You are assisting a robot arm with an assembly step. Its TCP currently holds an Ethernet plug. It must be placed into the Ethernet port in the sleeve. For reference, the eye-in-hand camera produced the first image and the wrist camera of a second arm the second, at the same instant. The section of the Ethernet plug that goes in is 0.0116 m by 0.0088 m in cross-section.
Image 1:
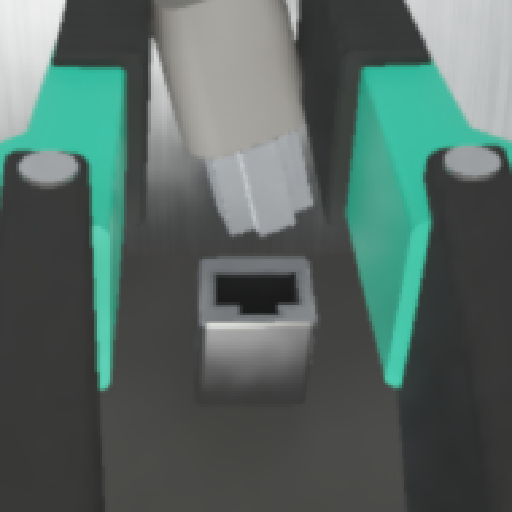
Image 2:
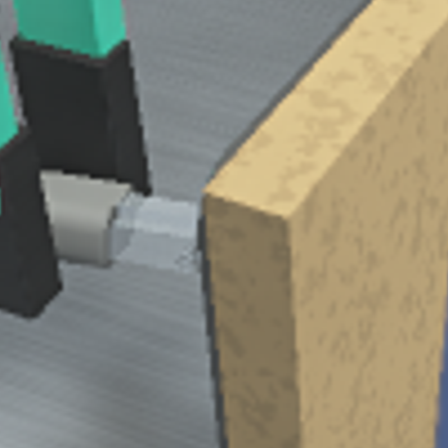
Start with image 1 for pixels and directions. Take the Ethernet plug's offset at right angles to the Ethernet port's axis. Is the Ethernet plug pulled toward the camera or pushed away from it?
pulled
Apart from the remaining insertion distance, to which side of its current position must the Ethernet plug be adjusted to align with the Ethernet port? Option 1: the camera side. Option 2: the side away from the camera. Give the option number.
2
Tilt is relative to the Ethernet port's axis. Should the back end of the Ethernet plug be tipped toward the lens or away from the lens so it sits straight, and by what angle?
Away from the lens, 4°
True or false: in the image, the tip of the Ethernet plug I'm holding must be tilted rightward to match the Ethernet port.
False
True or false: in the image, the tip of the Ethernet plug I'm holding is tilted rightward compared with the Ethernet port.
True
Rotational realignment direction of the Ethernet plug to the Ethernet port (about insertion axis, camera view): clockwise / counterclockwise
clockwise
